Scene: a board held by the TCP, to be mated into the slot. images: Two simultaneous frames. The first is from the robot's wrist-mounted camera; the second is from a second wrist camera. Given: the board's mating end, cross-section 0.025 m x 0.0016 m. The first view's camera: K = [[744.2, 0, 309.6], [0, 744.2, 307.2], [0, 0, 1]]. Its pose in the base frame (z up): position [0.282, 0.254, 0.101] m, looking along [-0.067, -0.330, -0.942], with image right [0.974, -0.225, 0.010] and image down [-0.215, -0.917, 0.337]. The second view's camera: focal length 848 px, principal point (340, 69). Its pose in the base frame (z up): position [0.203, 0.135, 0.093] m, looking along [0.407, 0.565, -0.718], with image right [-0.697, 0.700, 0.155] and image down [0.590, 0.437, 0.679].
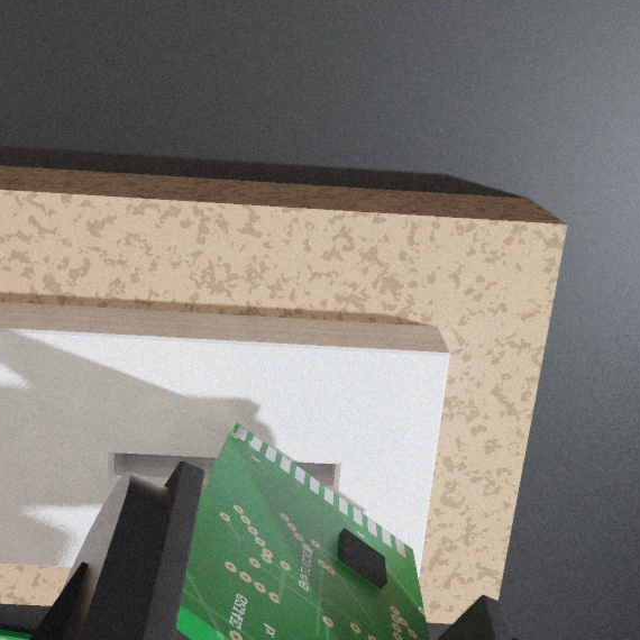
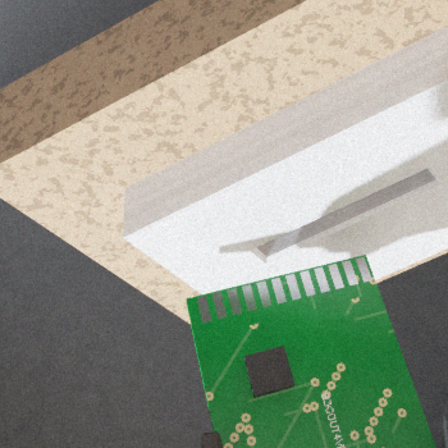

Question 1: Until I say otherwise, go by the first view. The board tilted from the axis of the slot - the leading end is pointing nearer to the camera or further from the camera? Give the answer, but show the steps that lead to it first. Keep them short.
Leading end at (321, 490)
20 mm back along its center line: (313, 580)
If it were straight, that would be at (327, 618)
The difference has a component of 33.8 px nearer to the camera
At about 9.15 px/mm, that's 33.8 / 9.15 = 3.7 mm
Its tail end leans asin(3.7 / 20) = 11° that way, so its leading end points further from the camera
Answer: further
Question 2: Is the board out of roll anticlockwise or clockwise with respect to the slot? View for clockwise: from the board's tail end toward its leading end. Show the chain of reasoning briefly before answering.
Across its leading end, its midline runs from (233, 427) to (408, 553)
Matched to the slot, that would run from (213, 481) to (431, 500)
So it's rolled about 32° clockwise
Answer: clockwise
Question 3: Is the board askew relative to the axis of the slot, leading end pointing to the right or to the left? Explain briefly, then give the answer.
Leading end at (321, 490)
20 mm back along its center line: (313, 580)
If it were straight, that would be at (327, 618)
The difference has a component of 16.6 px to the left
At about 11.25 px/mm, that's 16.6 / 11.25 = 1.5 mm
Its tail end leans asin(1.5 / 20) = 4° that way, so its leading end points to the right
Answer: right
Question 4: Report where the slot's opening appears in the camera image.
(224, 472)
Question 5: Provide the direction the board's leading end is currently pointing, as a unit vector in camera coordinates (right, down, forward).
[0.05, -0.15, 0.99]
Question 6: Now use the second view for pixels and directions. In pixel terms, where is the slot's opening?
(344, 217)
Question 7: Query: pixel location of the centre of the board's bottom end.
(278, 277)
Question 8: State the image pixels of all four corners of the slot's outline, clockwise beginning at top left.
(255, 250), (427, 171), (437, 183), (267, 260)
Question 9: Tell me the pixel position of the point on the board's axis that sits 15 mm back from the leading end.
(309, 384)
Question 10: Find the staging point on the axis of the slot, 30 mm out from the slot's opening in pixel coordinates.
(388, 437)
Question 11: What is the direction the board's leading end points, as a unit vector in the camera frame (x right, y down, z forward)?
[-0.30, -0.74, 0.60]
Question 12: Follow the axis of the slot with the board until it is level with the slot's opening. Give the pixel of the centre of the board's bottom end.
(275, 253)
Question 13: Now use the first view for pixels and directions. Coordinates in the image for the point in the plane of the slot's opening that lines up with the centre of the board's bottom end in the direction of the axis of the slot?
(320, 471)
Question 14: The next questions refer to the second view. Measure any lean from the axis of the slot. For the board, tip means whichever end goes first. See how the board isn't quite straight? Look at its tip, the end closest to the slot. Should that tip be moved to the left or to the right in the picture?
Right
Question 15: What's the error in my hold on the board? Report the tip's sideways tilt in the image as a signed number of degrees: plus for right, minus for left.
-8°
